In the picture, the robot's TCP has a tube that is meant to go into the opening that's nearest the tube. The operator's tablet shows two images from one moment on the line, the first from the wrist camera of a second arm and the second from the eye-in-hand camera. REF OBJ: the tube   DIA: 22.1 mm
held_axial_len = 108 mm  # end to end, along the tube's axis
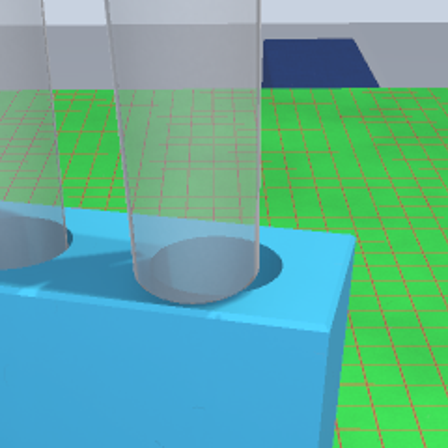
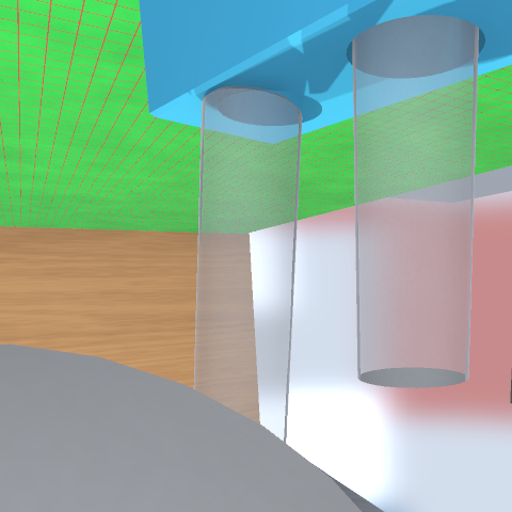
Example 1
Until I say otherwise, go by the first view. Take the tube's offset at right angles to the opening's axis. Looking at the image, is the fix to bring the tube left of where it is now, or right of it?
The fix is to bring it right.
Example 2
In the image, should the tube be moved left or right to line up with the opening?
Right
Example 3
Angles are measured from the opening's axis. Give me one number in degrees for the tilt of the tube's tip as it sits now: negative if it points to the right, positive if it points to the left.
-2°
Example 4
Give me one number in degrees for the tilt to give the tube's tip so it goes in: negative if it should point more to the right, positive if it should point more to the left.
+2°
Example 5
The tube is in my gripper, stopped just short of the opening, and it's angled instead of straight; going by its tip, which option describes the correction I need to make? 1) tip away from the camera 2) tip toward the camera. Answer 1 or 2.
2
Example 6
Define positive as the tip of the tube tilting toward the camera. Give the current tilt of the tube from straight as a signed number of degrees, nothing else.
-7
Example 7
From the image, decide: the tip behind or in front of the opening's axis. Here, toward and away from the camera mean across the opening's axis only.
In front
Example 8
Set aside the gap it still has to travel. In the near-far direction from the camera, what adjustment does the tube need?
Move it farther from the camera.
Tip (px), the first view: [196, 271]
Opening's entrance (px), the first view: [216, 263]
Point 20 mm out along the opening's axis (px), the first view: [217, 154]
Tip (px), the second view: [253, 107]
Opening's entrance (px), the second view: [270, 109]
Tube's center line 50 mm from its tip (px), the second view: [244, 331]
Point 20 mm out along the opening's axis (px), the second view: [274, 199]
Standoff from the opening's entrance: 1.4 mm
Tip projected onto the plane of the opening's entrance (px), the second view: [252, 100]
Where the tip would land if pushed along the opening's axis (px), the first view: [196, 278]
